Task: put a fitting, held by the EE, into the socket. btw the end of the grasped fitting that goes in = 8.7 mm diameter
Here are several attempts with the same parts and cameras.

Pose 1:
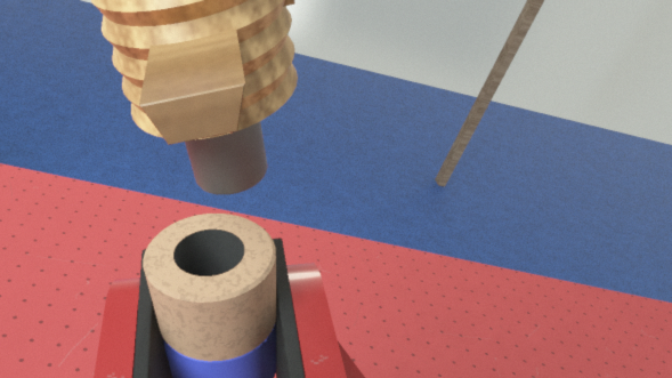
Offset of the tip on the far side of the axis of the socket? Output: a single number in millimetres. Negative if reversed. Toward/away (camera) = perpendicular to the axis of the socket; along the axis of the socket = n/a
4.1
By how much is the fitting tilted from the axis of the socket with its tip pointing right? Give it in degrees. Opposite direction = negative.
7
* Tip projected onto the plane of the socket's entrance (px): [236, 228]

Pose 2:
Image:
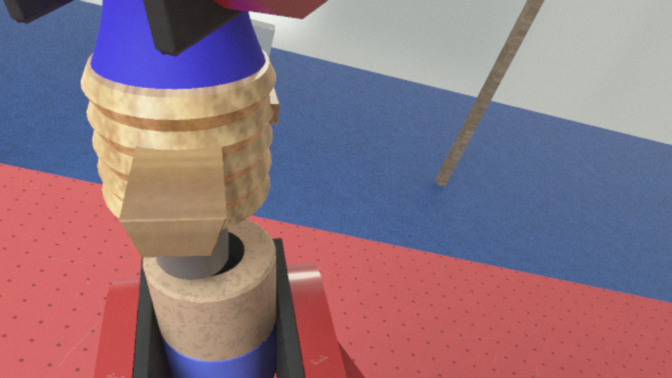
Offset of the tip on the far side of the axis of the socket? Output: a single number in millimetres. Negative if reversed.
-1.9
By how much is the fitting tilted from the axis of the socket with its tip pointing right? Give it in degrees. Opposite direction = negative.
-5
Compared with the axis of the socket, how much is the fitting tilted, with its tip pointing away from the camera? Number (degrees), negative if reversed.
-3
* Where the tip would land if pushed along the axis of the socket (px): [193, 263]
